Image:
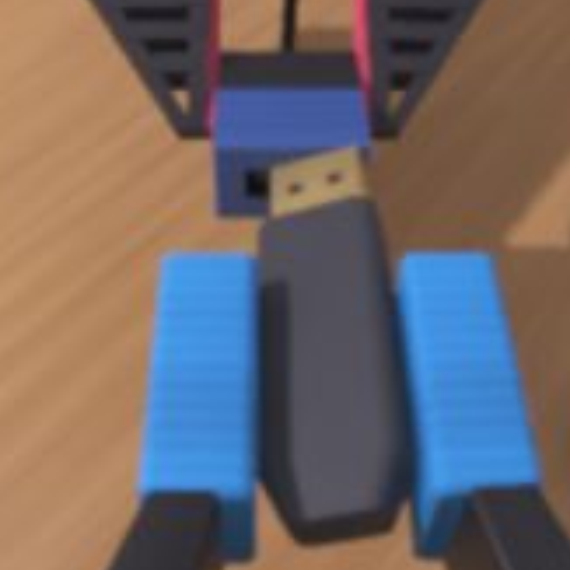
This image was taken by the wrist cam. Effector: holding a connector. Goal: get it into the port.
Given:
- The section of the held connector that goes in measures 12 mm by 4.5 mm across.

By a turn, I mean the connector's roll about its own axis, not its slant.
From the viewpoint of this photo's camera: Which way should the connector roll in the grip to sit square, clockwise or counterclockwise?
Clockwise
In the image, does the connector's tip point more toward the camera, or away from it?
Away
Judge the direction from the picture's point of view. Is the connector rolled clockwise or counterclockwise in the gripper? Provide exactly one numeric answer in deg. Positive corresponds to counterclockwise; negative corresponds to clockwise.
20
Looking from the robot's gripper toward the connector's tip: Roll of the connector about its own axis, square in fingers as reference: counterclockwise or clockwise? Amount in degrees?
20° counterclockwise
